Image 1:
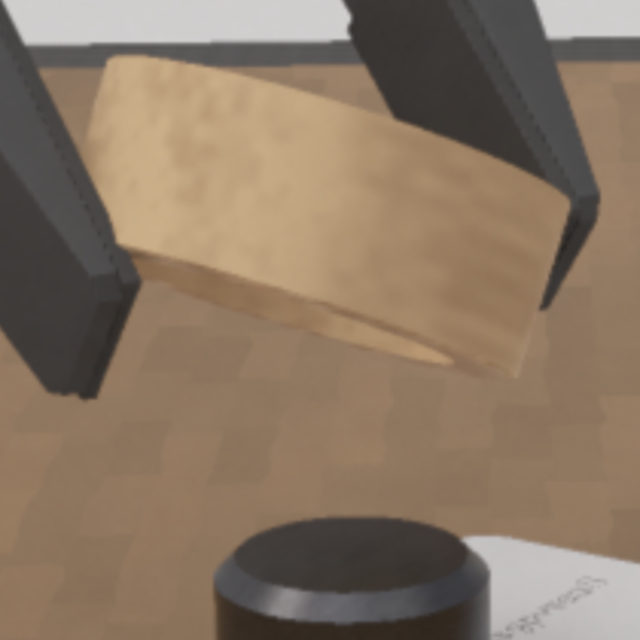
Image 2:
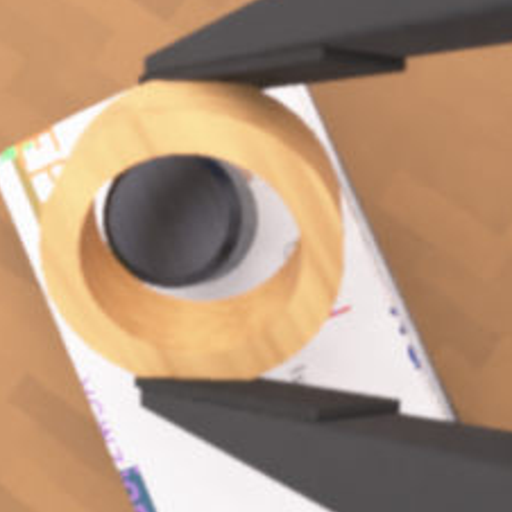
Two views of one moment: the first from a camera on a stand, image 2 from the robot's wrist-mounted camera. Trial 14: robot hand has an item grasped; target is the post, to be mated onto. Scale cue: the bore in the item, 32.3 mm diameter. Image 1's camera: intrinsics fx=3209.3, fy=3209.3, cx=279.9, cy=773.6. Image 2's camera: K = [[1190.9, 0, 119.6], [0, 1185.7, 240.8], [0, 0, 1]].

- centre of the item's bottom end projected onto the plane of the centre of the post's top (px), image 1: (291,526)
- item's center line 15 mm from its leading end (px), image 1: (333,153)
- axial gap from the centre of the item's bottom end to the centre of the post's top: 20.8 mm
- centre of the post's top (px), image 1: (351,553)
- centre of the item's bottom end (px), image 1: (285,311)
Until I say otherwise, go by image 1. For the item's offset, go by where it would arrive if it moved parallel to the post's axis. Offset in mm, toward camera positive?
-8.1 mm
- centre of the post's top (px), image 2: (168,216)
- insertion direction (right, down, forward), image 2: [0.27, 0.00, 0.96]
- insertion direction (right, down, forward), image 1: [0.03, 0.92, 0.39]
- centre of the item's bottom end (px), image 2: (198,210)
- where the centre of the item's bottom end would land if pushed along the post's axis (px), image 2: (223,212)
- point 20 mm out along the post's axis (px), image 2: (138,214)
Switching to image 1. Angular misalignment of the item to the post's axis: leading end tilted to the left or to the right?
left
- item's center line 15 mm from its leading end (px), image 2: (189,252)
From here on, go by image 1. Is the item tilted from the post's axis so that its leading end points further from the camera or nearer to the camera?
nearer
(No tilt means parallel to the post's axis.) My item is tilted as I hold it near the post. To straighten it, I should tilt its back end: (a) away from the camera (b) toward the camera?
b
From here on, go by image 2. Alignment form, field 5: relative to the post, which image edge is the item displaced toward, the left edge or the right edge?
Right edge
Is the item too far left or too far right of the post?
right
